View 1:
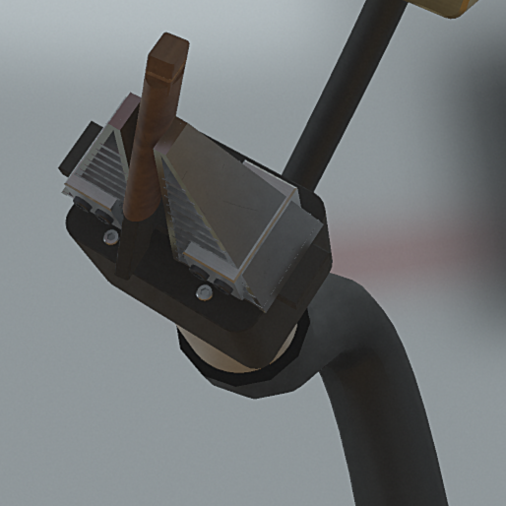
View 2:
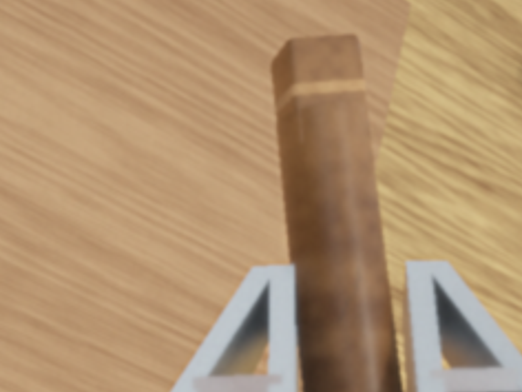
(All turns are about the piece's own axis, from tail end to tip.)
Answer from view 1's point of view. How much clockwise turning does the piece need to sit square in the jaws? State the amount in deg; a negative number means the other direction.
+12
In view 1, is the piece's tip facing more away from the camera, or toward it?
Toward
